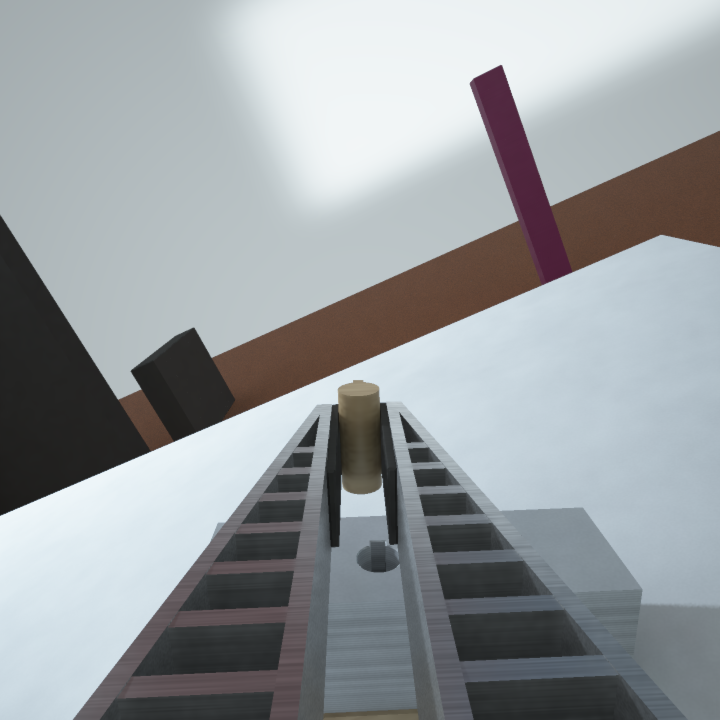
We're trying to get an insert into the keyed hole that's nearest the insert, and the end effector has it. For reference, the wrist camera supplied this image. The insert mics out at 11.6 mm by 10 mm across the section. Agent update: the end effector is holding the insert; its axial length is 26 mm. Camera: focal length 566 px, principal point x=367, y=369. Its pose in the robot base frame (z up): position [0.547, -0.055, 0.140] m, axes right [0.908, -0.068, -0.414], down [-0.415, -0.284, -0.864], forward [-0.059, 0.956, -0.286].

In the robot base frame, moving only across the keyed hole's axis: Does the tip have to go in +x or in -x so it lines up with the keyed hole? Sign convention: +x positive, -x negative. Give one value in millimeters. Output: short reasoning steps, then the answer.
Move right ≈ 3.7 mm, along [0.92, -0.05, -0.39]
Move away from the camera ≈ -2.3 mm, along [0.06, 1.00, -0.01]
x: 3.7 × 0.92 + -2.3 × 0.06 = 3.3 mm
Answer: 3.3
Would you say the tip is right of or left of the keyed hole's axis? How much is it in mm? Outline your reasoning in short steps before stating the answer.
Tip at x=362, y=484, keyed hole at x=378, y=557
Gap along the axis ≈ 20.2 mm
Pushed straight in, it lands at x=364, y=552
Its miss has a component of 14.2 px left
Scale that way ≈ 3.83 px/mm
Offset = 14.2 / 3.83 = 3.7 mm
Answer: Left, 3.7 mm
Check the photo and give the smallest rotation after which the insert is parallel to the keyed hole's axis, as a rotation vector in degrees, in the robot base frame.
[0, 0, 0]
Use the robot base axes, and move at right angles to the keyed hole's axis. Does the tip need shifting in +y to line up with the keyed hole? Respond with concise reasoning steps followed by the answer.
Move right ≈ 3.7 mm, along [0.92, -0.05, -0.39]
Move away from the camera ≈ -2.3 mm, along [0.06, 1.00, -0.01]
y: 3.7 × -0.05 + -2.3 × 1.0 = -2.5 mm
Answer: No
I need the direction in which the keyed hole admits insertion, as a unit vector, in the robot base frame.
[-0.39, 0.02, -0.92]
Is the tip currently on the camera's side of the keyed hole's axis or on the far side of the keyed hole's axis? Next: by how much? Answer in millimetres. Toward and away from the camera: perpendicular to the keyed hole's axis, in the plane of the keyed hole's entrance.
Far side, 2.3 mm
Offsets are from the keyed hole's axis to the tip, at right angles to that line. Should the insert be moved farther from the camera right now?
No
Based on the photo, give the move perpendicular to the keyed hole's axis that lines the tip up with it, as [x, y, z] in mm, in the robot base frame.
[3.3, -2.5, -1.4]
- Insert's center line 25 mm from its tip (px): x=358, y=391
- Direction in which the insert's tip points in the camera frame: [0.03, 0.95, 0.30]
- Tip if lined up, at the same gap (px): x=377, y=488
